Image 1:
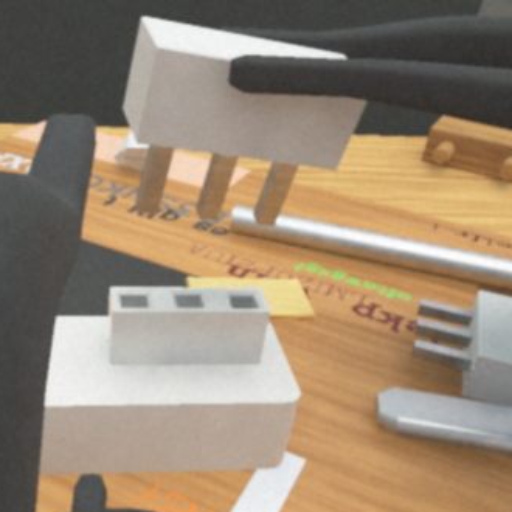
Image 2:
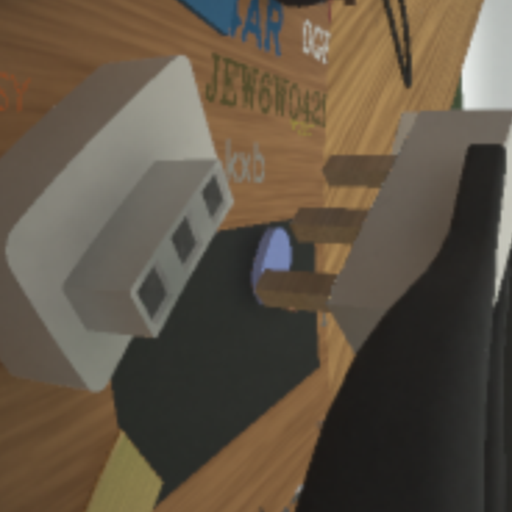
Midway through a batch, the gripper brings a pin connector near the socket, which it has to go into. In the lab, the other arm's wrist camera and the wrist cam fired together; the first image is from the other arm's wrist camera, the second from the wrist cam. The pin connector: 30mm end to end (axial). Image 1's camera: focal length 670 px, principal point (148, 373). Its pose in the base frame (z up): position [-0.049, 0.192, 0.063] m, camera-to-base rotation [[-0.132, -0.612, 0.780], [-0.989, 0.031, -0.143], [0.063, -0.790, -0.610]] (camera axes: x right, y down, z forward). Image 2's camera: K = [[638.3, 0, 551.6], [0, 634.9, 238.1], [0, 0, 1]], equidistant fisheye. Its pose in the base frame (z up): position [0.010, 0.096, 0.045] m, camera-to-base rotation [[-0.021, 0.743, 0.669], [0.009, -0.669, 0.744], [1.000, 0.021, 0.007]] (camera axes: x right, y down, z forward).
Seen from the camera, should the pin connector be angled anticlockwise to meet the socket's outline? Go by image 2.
No

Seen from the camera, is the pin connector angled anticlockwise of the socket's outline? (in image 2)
Yes

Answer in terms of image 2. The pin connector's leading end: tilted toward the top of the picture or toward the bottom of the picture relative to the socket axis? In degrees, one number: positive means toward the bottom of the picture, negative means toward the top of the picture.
-1

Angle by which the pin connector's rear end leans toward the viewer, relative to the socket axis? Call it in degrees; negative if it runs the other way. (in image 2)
+11

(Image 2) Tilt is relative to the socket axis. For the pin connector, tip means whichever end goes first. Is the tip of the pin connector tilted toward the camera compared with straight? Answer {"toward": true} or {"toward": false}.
{"toward": false}

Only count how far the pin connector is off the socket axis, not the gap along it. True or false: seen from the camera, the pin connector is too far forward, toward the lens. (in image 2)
True

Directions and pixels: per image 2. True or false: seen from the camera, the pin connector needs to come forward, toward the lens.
False

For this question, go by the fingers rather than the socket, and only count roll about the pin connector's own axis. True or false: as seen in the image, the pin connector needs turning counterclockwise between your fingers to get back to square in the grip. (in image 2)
False

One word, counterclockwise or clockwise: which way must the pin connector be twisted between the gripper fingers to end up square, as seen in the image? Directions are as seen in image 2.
clockwise
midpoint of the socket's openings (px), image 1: (189, 299)
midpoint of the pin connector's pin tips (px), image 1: (206, 214)
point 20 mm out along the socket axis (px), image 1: (199, 212)
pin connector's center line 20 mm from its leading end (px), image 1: (239, 112)
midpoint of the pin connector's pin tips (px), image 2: (298, 224)
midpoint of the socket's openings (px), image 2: (187, 240)
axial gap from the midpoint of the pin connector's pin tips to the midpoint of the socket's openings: 21.4 mm
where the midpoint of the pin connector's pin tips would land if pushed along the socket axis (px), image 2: (178, 222)
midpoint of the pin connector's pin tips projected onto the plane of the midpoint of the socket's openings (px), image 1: (194, 309)
